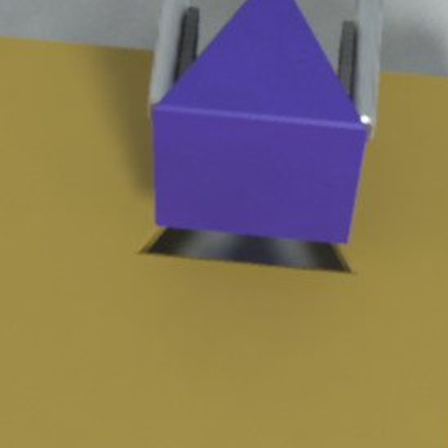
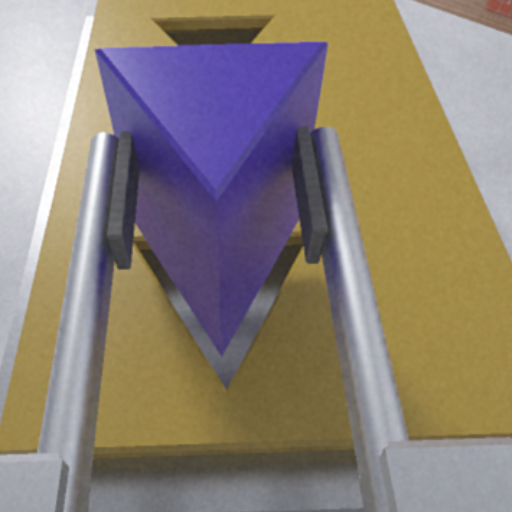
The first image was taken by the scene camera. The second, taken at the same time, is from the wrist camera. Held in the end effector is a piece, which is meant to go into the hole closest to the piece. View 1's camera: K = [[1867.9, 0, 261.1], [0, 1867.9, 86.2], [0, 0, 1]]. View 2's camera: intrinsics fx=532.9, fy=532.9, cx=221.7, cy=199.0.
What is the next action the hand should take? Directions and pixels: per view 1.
It's lined up and straight, so push it straight in.

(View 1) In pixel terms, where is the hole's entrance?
(251, 205)

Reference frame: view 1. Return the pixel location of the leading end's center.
(256, 187)

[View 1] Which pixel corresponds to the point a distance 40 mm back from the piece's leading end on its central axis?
(263, 90)

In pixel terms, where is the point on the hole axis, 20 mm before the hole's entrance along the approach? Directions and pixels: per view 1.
(254, 160)

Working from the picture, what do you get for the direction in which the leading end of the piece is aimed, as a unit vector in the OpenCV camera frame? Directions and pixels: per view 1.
[-0.04, 0.51, 0.86]

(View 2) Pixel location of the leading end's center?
(218, 261)

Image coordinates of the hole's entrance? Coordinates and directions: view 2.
(222, 280)

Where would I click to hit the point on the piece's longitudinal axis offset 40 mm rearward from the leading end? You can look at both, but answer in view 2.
(214, 130)

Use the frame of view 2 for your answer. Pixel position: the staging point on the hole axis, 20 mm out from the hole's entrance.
(221, 230)

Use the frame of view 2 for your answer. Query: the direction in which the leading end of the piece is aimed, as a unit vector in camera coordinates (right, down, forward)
[0.01, 0.64, 0.77]

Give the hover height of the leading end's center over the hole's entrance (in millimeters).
8.4 mm

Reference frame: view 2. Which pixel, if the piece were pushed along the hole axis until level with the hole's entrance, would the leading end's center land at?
(219, 280)

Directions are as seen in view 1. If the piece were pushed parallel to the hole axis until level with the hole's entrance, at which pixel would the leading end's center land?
(254, 205)

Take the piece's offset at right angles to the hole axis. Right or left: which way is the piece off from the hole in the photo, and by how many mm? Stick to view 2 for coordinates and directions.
Left, 0.7 mm
